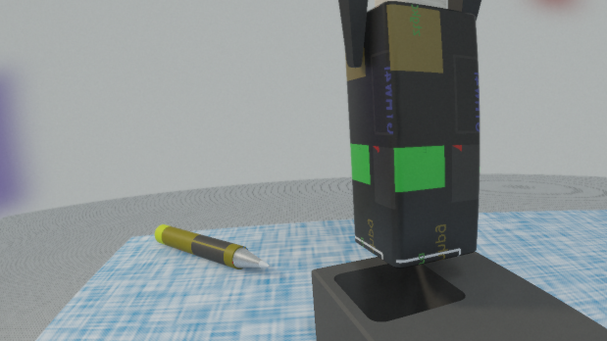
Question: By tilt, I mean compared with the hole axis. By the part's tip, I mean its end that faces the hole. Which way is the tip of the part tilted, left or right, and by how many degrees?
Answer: Right, 2 degrees

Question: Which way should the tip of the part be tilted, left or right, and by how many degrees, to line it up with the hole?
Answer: Left, 2 degrees

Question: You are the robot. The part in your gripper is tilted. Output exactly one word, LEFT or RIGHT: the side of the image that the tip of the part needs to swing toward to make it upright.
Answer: LEFT

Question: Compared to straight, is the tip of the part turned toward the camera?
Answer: Yes

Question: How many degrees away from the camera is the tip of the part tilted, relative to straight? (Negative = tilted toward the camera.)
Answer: -3°

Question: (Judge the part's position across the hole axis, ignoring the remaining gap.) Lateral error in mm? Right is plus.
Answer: 5.8 mm

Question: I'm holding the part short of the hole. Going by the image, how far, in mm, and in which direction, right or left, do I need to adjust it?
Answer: 5.8 mm, left

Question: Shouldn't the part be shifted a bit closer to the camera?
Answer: Yes
